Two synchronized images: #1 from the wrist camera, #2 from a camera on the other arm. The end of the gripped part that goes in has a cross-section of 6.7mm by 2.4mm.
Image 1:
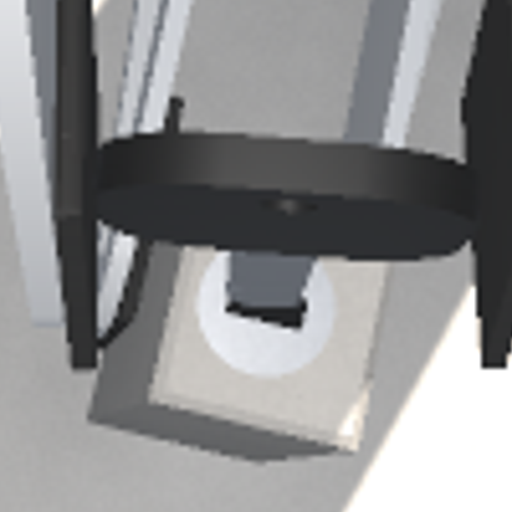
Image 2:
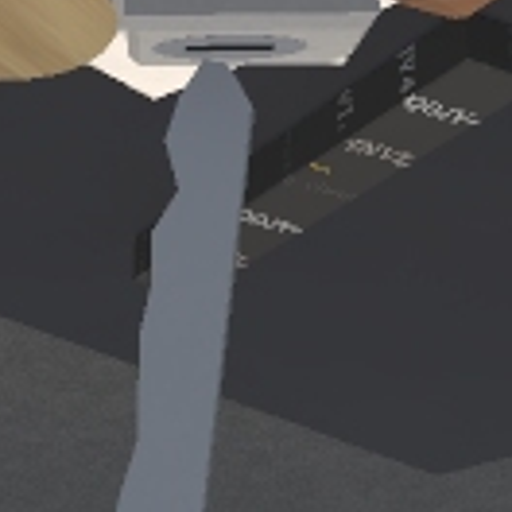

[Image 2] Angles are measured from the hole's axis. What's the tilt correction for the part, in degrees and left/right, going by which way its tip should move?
9° left

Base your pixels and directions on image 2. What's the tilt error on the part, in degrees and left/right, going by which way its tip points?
9° right

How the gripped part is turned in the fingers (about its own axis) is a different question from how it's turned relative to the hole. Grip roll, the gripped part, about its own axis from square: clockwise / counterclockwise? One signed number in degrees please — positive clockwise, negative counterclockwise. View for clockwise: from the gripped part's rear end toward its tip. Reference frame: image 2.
5

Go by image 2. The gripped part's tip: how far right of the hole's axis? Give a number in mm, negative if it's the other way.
-1.1
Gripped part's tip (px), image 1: (259, 293)
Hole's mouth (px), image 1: (266, 305)
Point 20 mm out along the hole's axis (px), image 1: (315, 283)
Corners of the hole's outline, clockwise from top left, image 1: (231, 279), (308, 299), (301, 331), (224, 312)
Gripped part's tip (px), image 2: (216, 64)
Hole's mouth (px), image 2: (229, 47)
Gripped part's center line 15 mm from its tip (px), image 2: (190, 263)
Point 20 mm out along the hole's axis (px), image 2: (238, 317)
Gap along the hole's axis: 1.4 mm
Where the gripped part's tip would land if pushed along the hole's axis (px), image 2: (216, 46)
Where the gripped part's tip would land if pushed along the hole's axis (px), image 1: (256, 294)

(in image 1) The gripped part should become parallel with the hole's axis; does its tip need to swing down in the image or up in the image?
Up

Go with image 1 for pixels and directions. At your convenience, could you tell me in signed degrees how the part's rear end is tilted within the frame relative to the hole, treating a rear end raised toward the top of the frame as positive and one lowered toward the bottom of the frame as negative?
+2°
